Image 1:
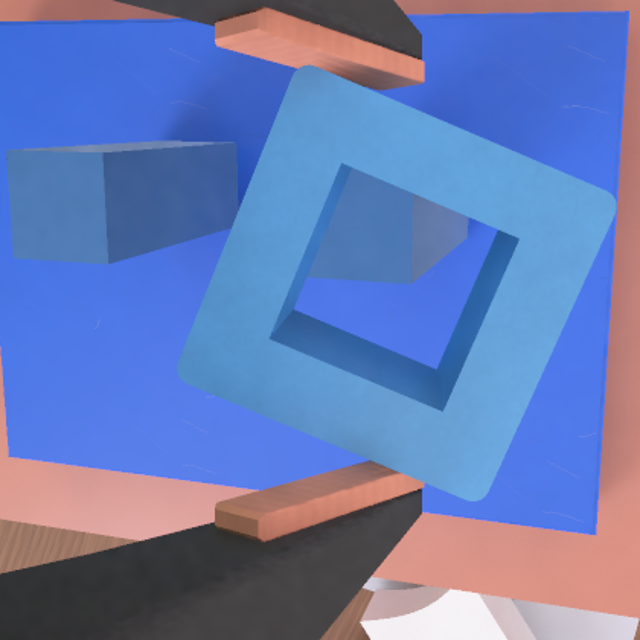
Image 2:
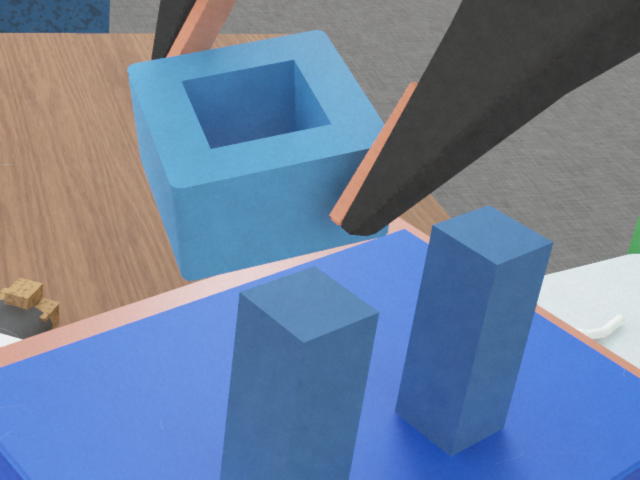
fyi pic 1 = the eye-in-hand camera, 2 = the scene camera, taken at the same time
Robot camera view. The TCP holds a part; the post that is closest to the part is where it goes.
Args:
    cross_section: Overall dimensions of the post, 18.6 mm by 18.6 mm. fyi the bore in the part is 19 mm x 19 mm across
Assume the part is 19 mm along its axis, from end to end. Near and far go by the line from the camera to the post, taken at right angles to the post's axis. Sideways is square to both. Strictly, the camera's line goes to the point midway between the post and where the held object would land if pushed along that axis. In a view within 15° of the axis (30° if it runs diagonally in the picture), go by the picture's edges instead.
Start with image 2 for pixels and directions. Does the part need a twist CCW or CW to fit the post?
It needs a 22° twist CCW.
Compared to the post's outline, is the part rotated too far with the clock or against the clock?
with
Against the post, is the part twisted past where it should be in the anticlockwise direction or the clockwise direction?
clockwise
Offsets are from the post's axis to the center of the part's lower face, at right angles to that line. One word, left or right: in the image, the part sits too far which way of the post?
left
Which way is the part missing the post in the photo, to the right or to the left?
It's missing it to the left.
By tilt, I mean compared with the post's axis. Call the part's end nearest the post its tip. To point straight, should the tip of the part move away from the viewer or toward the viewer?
toward
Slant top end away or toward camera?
away
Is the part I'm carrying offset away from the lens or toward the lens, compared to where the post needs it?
It's offset toward the lens.
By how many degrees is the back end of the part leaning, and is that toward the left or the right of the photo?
7°, toward the left.
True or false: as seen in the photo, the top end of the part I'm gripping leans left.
True
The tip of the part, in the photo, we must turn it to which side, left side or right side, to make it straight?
left
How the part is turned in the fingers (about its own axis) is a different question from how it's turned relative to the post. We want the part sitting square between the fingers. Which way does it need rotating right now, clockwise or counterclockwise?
It needs rotating counterclockwise, by 23°.
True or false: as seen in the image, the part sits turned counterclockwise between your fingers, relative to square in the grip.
False
